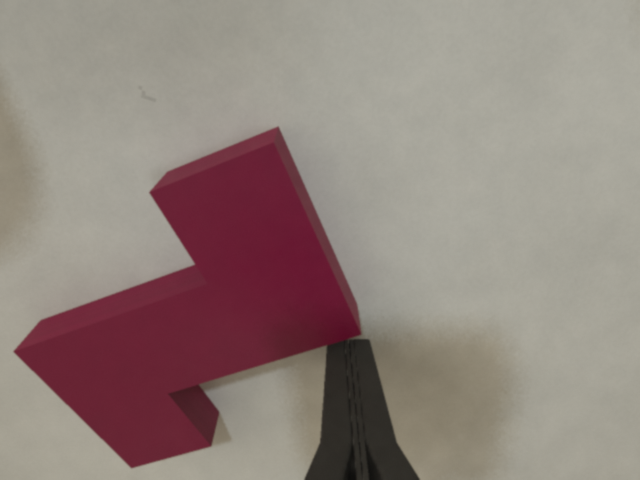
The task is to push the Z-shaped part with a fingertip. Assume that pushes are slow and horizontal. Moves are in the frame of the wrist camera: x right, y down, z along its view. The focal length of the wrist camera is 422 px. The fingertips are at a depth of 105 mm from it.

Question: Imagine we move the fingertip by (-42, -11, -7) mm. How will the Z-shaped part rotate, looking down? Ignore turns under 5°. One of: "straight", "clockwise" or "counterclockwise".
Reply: counterclockwise
